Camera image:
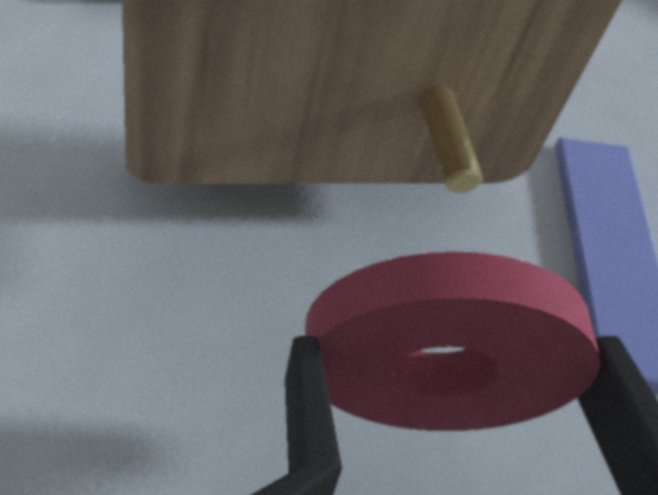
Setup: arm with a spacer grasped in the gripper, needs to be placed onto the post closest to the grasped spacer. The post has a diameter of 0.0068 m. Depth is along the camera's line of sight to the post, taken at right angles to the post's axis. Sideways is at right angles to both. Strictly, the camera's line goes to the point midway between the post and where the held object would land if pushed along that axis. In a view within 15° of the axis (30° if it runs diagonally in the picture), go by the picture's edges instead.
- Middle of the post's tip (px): (464, 183)
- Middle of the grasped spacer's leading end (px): (439, 328)
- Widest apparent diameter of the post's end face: 31 px
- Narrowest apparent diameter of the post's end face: 18 px
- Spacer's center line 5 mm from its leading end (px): (443, 354)
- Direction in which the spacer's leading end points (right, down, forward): [0.12, -0.76, 0.63]
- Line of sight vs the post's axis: 53 degrees
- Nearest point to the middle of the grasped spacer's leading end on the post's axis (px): (510, 322)
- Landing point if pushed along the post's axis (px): (402, 189)
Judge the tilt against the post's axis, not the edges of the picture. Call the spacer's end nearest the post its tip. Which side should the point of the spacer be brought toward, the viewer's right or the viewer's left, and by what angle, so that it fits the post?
The viewer's left, 7°
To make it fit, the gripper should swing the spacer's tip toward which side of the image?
Left
